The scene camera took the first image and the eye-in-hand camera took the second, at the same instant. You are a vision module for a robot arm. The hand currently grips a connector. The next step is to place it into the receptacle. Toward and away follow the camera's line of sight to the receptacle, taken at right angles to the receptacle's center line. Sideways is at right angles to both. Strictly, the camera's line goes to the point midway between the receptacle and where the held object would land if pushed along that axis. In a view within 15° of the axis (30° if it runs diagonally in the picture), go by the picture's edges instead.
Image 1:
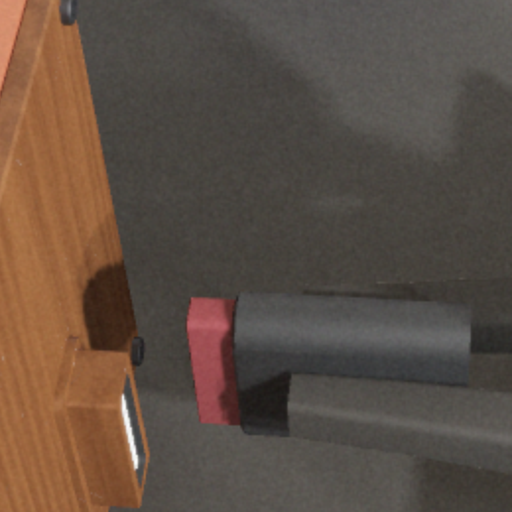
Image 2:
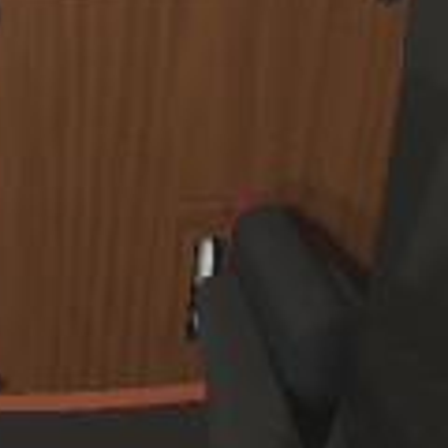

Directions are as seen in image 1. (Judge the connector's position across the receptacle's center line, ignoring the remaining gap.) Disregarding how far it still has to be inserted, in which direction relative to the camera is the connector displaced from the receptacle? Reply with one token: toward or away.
toward
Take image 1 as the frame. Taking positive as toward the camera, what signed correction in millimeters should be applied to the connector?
-13.7 mm
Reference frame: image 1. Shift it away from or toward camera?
Away
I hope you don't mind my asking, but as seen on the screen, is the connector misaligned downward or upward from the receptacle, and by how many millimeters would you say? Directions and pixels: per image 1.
Upward, 12.3 mm
